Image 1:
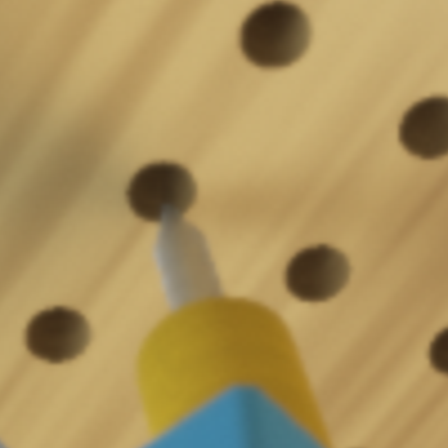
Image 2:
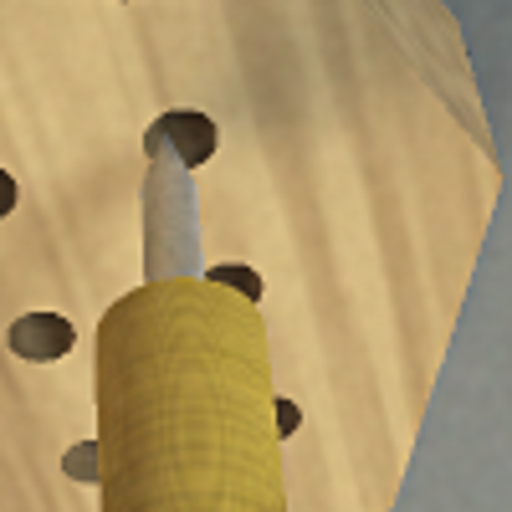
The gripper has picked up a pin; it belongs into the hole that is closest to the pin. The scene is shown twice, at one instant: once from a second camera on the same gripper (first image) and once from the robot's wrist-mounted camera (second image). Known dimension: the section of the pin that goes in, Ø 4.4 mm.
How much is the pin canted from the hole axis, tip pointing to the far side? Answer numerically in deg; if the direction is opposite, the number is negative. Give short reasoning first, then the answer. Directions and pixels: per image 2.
If it were straight, the pin would be seen about 38° from end-on
It's seen about 38° from end-on
Its tail end leans 38 - 38 = 0°
Answer: 0

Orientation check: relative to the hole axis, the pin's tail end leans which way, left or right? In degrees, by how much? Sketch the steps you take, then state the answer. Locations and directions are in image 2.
Tip at (164, 137)
30 mm back along its center line: (185, 419)
If it were straight, that would be at (200, 416)
The difference has a component of 15.1 px left
At about 15.0 px/mm, that's 15.1 / 15.0 = 1.0 mm
Its tail end leans asin(1.0 / 30) = 2° that way, so its tip points right
Answer: 2 deg left
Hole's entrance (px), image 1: (161, 192)
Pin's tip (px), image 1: (167, 206)
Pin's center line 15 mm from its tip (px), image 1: (198, 307)
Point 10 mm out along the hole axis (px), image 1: (178, 255)
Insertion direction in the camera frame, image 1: [-0.13, -0.62, 0.77]
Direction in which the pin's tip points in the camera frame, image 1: [-0.15, -0.63, 0.76]
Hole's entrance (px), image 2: (180, 140)
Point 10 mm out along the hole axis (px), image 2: (192, 225)
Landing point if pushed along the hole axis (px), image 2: (164, 136)
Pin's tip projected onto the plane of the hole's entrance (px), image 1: (167, 205)

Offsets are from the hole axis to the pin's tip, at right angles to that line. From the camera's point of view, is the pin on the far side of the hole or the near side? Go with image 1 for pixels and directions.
The far side

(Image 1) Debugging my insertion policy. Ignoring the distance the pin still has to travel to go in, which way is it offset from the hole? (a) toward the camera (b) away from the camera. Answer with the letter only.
b
